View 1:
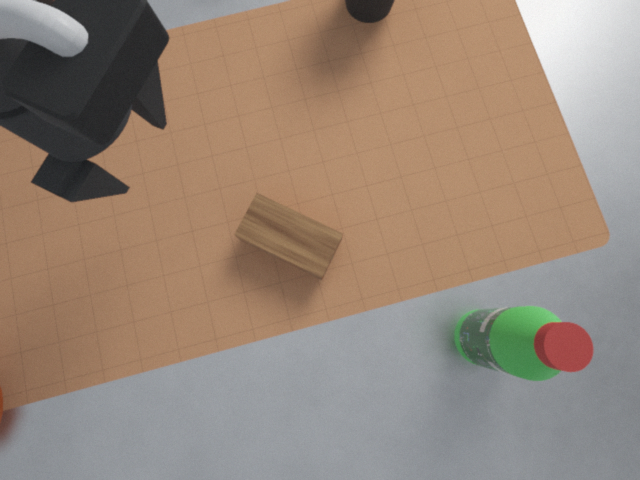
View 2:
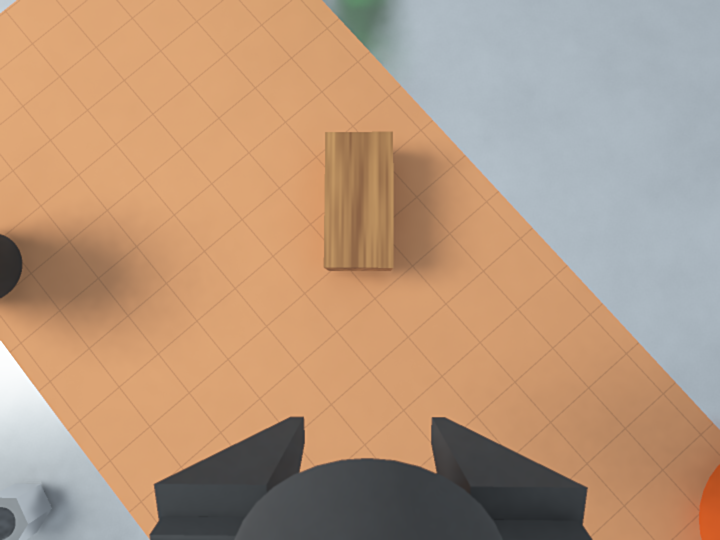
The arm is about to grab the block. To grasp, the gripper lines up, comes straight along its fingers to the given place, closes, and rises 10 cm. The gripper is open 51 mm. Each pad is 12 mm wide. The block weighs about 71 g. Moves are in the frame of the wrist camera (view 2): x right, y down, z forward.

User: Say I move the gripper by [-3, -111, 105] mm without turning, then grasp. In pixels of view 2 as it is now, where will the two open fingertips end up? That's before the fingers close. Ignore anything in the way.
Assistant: [323, 204] and [395, 203]

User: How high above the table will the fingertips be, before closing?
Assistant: 8 mm

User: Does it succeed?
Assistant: Yes
